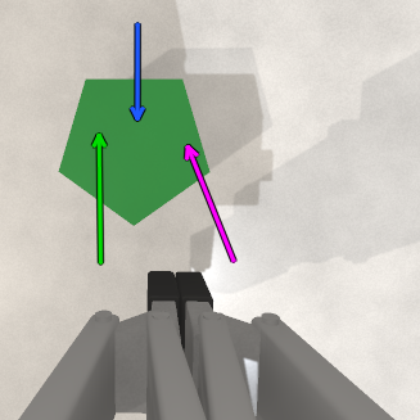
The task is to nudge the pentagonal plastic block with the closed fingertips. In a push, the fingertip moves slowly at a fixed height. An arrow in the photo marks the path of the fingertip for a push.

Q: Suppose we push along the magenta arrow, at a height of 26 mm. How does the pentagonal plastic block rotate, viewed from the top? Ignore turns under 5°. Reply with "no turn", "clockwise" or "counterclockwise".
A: counterclockwise

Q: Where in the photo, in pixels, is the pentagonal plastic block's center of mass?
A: (135, 147)

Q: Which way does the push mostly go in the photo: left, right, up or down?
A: up
